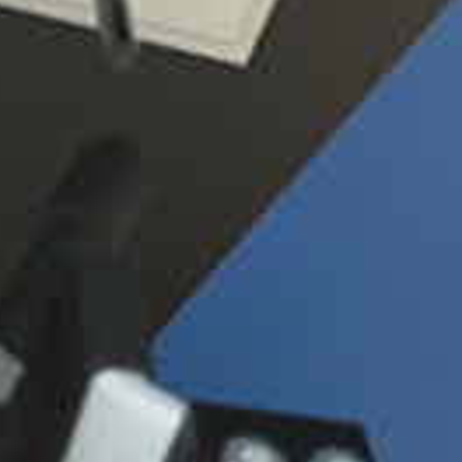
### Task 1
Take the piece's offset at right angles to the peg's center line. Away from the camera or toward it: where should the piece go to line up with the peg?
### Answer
Toward it
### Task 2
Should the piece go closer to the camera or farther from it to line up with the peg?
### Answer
Closer
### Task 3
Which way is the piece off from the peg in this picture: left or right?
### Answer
left
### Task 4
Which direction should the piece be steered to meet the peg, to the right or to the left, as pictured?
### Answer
It should be steered to the right.
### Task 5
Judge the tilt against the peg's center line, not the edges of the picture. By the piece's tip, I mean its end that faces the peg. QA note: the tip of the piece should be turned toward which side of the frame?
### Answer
Left
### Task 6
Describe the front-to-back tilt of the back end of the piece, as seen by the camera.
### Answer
Leaning toward the camera
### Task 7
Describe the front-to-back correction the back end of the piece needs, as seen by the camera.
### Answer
Leaning away from the camera
